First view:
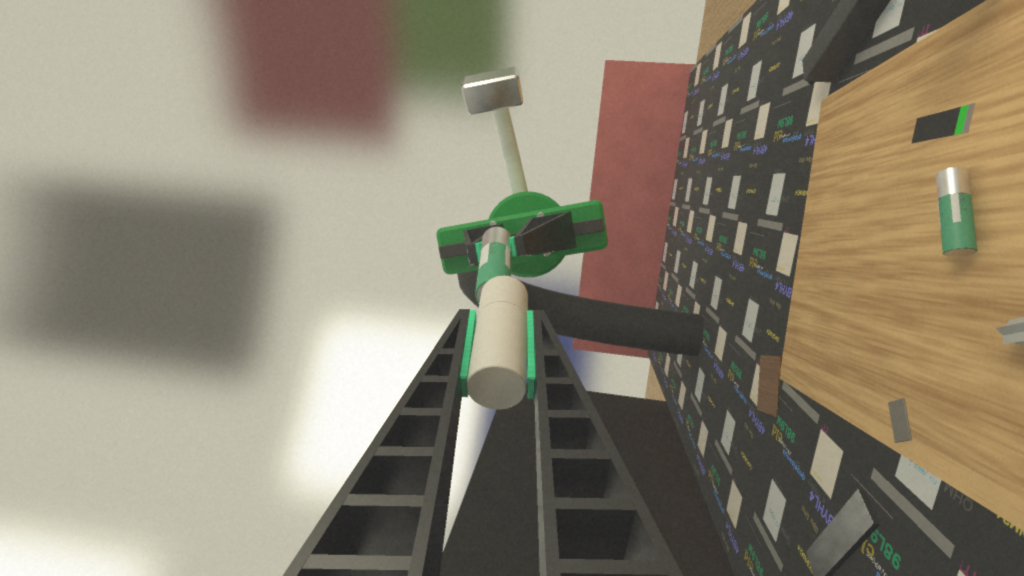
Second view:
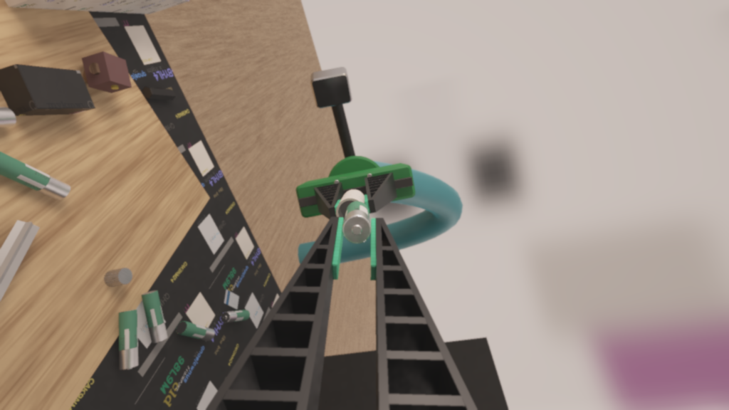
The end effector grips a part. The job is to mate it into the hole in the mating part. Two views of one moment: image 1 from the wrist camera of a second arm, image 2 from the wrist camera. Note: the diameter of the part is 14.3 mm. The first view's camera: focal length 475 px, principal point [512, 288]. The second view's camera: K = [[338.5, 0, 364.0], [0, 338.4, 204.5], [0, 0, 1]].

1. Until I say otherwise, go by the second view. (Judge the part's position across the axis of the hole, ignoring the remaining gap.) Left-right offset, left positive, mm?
-5 mm
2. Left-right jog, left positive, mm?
5 mm
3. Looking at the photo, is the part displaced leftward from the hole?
No
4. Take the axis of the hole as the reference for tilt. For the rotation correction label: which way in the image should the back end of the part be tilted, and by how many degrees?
Left, 2°
